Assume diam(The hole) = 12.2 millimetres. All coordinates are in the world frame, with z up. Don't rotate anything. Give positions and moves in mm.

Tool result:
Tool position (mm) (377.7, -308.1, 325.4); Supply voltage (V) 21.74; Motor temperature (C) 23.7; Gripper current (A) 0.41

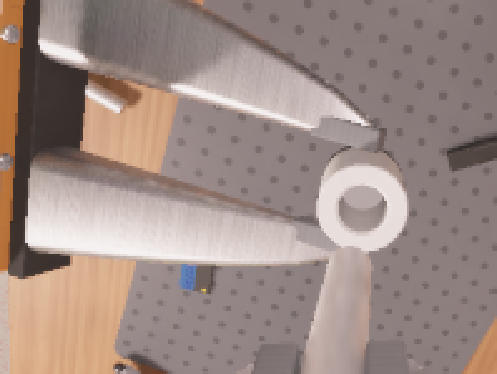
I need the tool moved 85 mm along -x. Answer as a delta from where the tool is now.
(-85.0, 0.0, 0.0)
